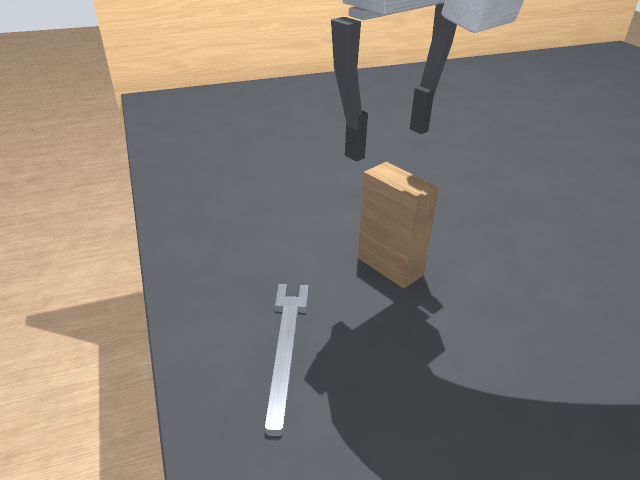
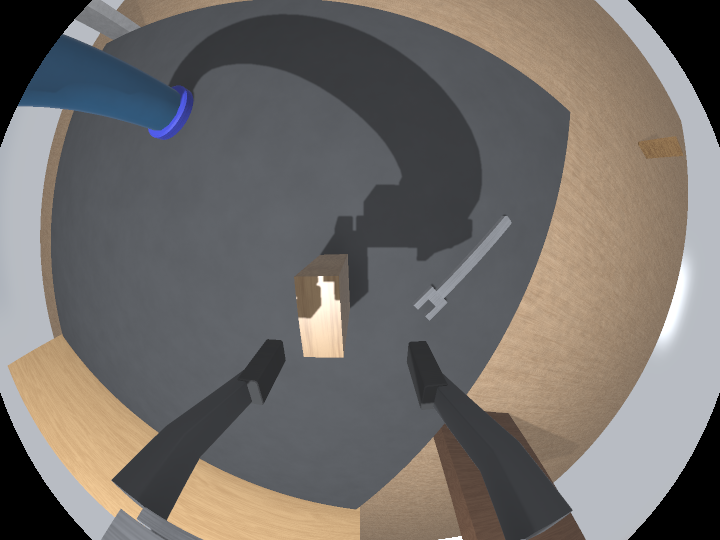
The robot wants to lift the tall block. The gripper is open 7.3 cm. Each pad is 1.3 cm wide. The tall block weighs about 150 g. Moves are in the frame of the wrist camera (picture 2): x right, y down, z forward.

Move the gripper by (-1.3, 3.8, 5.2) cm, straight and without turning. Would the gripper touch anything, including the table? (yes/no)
no
